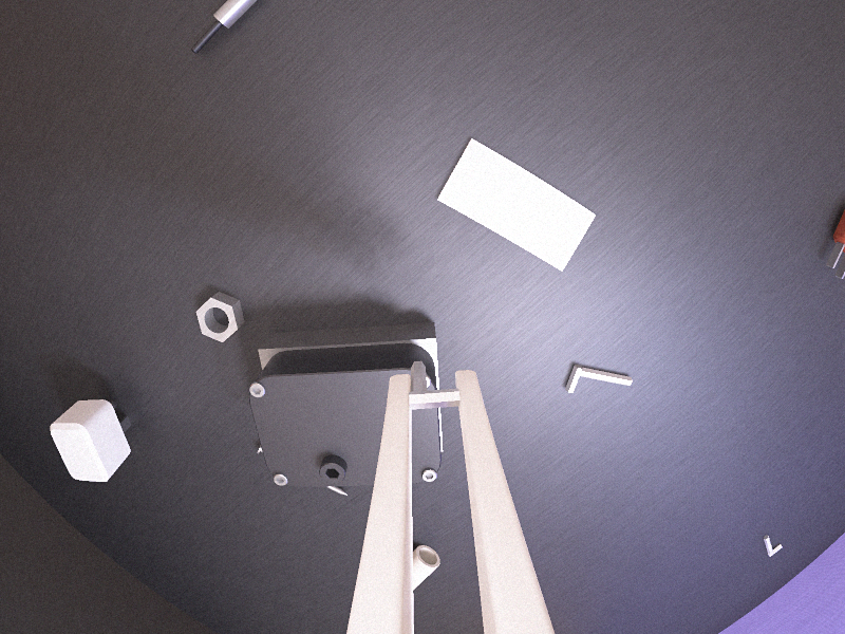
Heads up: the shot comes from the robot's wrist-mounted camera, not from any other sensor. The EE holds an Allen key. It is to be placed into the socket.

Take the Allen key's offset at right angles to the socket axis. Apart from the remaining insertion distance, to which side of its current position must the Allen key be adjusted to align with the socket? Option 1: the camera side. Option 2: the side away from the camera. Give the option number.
2

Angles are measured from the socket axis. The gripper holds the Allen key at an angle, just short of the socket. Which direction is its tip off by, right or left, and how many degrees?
Right, 2 degrees

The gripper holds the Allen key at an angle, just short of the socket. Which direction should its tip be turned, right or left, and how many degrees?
Left, 2 degrees

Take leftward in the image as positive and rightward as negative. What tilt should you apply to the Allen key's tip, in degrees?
2°

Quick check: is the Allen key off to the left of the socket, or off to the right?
It's off to the right.

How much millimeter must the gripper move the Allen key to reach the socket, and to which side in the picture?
25.5 mm to the left

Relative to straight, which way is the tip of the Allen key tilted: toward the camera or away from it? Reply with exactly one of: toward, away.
away

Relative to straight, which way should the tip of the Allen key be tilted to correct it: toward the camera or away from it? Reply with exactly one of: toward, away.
toward

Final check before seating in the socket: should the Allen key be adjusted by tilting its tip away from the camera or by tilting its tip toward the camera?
It should be adjusted by tilting its tip 9° toward the camera.
